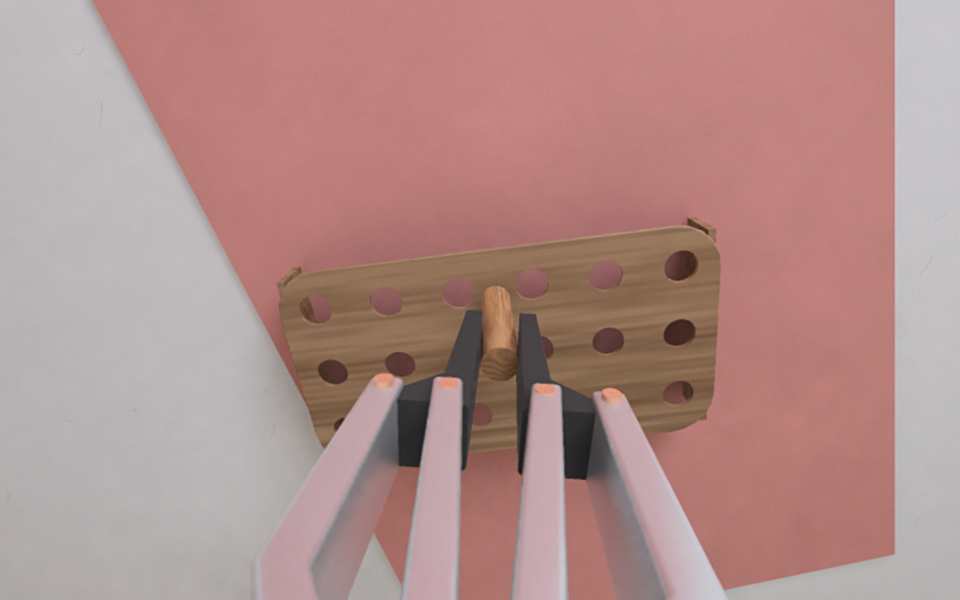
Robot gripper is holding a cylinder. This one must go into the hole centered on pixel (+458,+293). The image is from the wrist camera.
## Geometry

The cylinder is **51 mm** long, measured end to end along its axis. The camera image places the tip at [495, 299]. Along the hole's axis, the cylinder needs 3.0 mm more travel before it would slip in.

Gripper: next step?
Move the cylinder 14.8 mm left and 1.2 mm towards the camera. Then slide it straight in.
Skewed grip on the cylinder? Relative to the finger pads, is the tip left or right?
Left
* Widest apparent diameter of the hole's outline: 33 px
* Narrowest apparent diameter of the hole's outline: 30 px
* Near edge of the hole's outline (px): [458, 277]
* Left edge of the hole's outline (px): [441, 293]
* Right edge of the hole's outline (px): [474, 293]
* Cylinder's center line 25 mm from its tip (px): [497, 327]
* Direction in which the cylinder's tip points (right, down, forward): [0.00, -0.38, 0.93]
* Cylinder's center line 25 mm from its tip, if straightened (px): [497, 327]
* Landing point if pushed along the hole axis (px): [495, 296]
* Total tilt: 0°
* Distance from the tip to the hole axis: 14.8 mm
